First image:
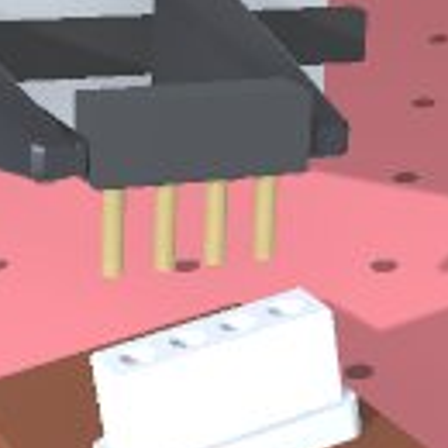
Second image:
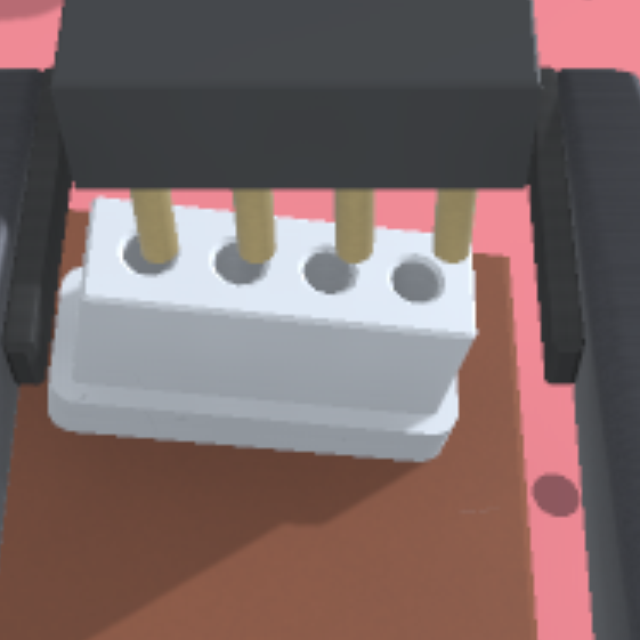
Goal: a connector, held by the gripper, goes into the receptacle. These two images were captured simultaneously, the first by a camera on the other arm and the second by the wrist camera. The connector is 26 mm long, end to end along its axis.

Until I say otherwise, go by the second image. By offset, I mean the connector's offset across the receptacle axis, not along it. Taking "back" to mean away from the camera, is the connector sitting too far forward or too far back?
too far forward

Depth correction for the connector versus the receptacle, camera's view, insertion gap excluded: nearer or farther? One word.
farther

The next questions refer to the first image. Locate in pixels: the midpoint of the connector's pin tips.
(189, 265)

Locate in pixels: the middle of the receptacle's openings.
(212, 331)

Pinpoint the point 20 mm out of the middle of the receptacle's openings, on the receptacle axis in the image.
(192, 205)

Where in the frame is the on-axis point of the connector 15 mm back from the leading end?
(192, 167)

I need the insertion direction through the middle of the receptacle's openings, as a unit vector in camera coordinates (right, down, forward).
[0.11, 0.92, 0.39]

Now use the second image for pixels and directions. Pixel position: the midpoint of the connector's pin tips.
(305, 247)

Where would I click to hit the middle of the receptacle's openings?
(284, 265)

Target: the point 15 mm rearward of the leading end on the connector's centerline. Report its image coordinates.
(301, 135)

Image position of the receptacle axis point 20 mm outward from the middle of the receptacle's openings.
(323, 129)

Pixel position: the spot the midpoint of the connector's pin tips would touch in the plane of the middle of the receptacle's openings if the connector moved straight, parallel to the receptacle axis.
(287, 306)

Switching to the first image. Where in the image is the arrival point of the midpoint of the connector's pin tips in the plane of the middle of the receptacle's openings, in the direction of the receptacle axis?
(198, 322)

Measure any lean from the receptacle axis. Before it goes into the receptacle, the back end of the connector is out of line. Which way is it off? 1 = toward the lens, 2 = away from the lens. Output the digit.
2
